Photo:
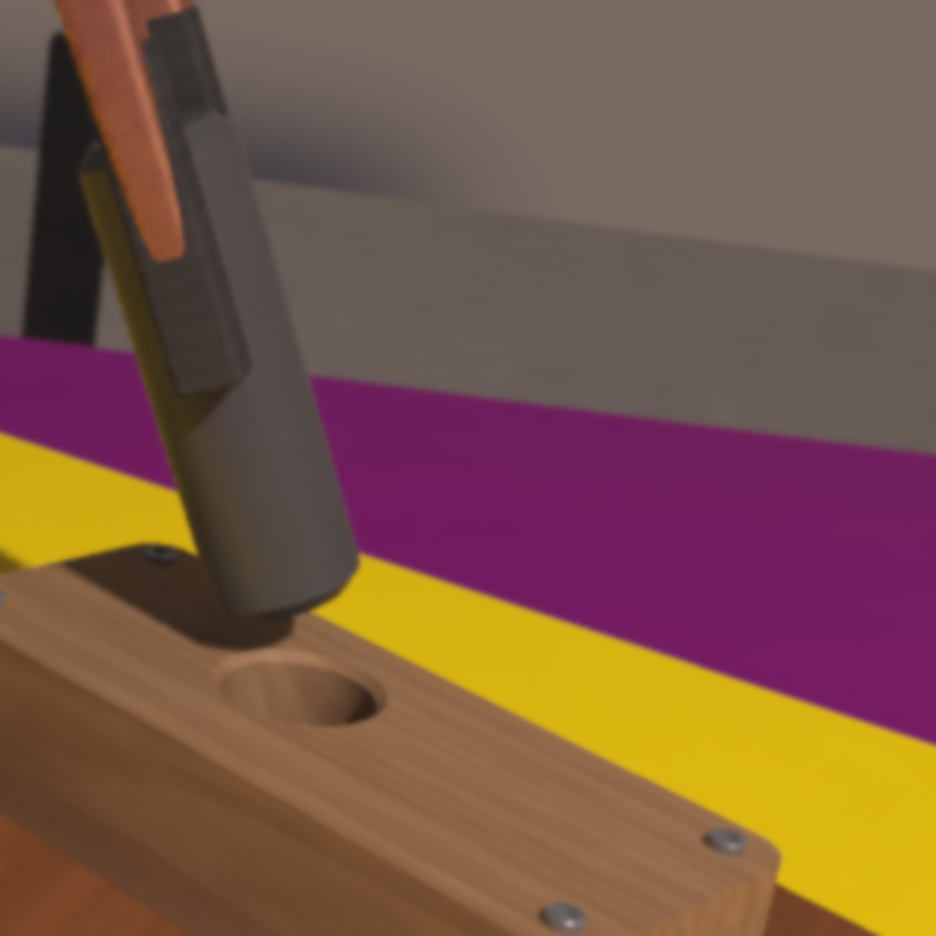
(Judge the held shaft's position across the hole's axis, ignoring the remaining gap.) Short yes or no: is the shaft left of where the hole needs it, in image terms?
Yes
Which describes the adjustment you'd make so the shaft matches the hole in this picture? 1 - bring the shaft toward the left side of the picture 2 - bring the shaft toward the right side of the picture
2
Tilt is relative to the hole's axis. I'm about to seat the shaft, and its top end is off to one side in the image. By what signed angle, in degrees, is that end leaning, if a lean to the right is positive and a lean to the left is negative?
-24°
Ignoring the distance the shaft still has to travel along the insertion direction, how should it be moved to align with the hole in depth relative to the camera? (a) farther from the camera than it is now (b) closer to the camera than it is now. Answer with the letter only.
b
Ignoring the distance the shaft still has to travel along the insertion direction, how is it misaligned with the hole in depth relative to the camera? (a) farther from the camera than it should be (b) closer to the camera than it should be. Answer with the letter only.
a
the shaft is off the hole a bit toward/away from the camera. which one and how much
away, 7.5 mm
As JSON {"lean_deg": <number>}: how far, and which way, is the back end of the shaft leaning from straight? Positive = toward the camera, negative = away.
{"lean_deg": -2}
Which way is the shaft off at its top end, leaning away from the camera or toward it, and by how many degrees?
Away from the camera, 2°
